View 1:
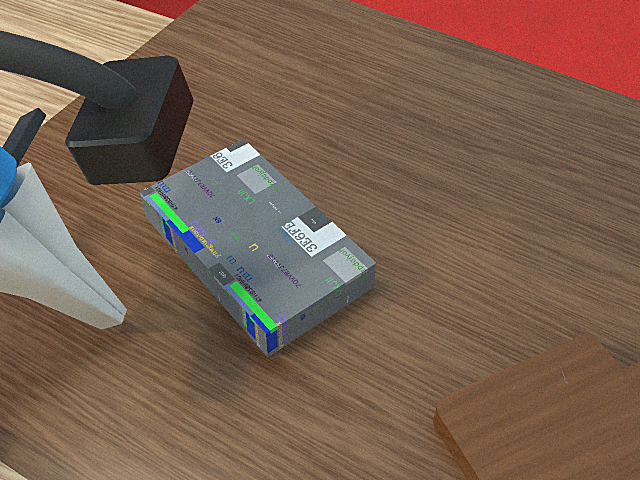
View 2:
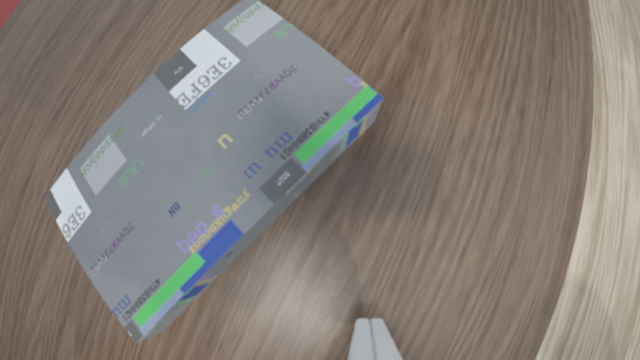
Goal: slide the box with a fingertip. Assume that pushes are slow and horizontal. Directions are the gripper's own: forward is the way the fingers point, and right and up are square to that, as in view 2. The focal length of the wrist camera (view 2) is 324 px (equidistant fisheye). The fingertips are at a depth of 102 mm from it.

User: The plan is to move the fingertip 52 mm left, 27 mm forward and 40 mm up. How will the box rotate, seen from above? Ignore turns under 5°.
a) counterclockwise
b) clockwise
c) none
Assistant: c

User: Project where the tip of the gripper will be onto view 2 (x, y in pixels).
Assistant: (222, 190)

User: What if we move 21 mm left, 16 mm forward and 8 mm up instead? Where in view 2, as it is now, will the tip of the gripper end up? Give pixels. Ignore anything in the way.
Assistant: (307, 282)
